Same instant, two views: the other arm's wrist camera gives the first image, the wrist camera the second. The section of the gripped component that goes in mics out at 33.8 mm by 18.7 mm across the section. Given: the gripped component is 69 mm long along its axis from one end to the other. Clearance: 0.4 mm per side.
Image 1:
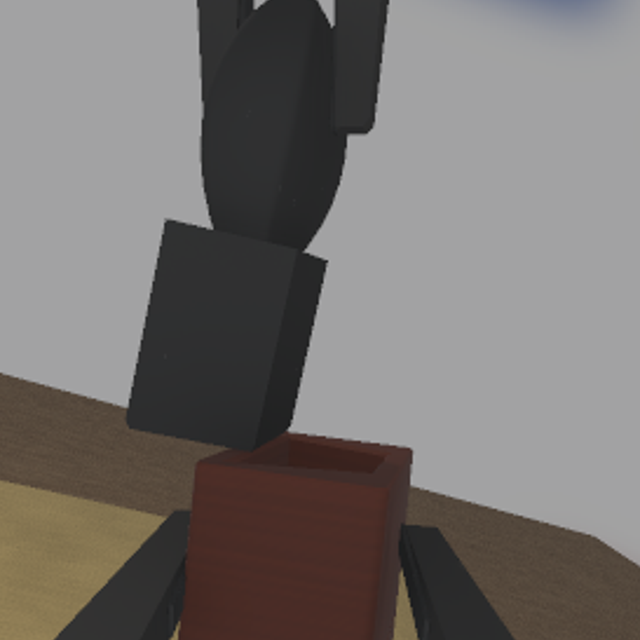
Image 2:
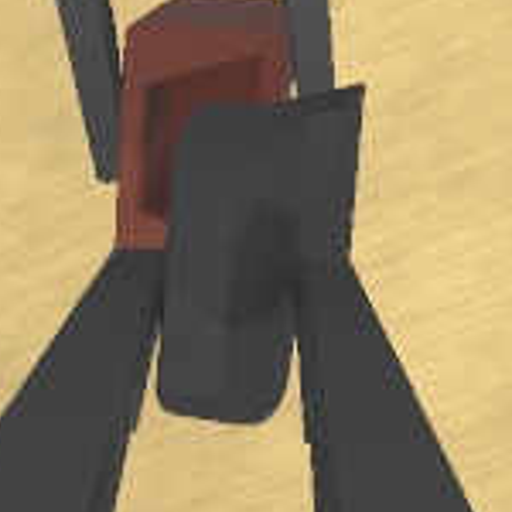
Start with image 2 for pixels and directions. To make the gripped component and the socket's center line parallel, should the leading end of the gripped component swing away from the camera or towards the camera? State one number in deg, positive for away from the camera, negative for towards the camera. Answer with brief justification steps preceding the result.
If it were straight, the gripped component would be seen about 16° from end-on
It's seen about 15° from end-on
Its back end leans 16 - 15 = 1° towards the camera, so its leading end points away from the camera
So: -1
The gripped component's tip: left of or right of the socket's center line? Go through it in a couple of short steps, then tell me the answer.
Leading end at (302, 174), socket at (198, 153)
Gap along the axis ≈ 1.9 mm
Pushed straight in, it lands at (302, 171)
Its miss has a component of 105.2 px right
Scale that way ≈ 5.85 px/mm
Offset = 105.2 / 5.85 = 18.0 mm
So: Right
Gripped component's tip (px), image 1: (221, 427)
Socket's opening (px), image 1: (321, 453)
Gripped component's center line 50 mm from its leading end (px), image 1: (284, 136)
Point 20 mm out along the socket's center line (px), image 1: (333, 332)
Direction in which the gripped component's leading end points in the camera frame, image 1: [-0.22, 0.97, 0.10]
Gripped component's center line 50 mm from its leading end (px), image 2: (236, 259)
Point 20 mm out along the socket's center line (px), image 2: (180, 186)
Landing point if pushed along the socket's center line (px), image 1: (220, 438)
